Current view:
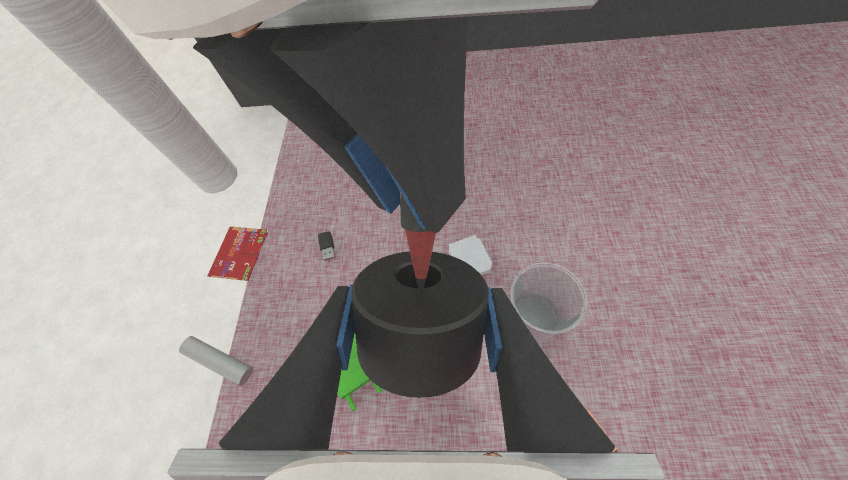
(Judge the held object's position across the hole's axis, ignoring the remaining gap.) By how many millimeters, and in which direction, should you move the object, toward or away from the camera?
12.8 mm away from the camera
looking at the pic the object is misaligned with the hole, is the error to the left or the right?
to the right
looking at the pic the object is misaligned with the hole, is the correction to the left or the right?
to the left
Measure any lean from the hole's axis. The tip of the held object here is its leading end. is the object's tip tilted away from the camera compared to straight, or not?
no
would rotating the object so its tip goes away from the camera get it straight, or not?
yes
